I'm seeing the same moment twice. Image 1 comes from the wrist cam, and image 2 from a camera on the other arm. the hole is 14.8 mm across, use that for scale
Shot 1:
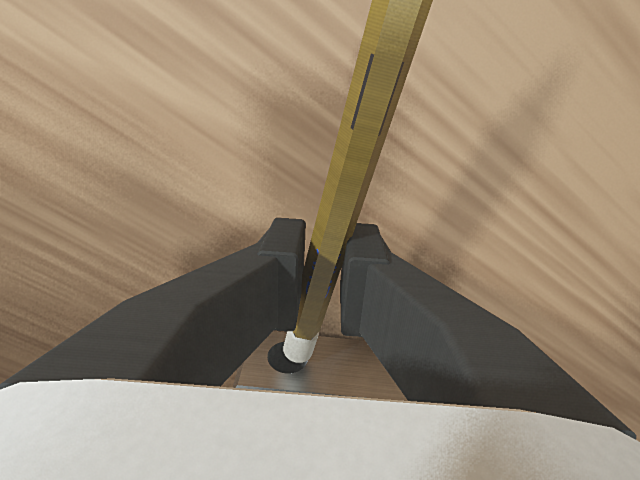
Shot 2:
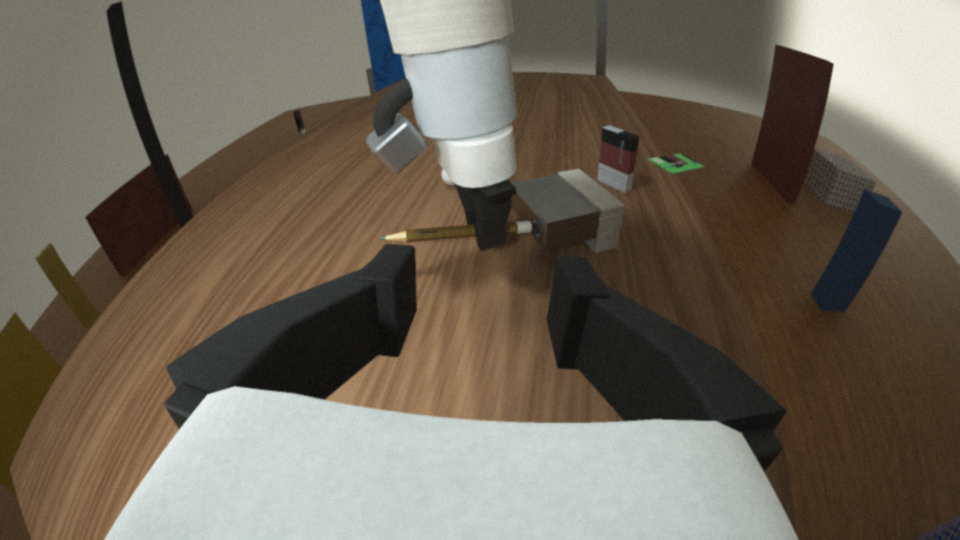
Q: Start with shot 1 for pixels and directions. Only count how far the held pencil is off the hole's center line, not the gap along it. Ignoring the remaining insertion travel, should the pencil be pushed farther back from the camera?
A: Yes.
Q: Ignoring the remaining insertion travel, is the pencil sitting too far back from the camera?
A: No.
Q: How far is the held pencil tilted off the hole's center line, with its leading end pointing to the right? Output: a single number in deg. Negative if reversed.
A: -6
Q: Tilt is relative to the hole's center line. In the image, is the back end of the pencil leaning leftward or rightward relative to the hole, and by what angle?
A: Rightward, 6°
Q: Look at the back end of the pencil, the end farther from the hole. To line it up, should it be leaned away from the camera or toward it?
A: Away
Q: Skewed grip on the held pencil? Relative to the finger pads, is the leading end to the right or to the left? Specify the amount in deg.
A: 10° left
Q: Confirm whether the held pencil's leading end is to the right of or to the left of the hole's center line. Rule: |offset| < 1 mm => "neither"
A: Right
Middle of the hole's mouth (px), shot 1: [287, 356]
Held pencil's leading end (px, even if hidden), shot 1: [297, 351]
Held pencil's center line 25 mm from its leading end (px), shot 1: [311, 303]
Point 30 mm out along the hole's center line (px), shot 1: [294, 290]
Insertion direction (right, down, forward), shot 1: [-0.12, 0.87, 0.48]
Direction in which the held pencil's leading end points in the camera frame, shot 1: [-0.22, 0.79, 0.57]
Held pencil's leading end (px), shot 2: [530, 226]
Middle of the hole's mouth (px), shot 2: [536, 228]
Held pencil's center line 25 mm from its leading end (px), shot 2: [502, 228]
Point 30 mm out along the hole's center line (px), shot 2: [504, 236]
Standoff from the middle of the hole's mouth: 4.3 mm
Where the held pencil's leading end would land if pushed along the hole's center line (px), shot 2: [534, 225]
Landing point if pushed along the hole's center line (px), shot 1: [296, 359]
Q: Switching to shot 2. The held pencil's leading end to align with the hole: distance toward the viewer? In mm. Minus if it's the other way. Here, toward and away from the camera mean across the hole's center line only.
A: 2.1
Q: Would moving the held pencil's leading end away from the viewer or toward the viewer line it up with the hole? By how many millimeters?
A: 2.1 mm toward
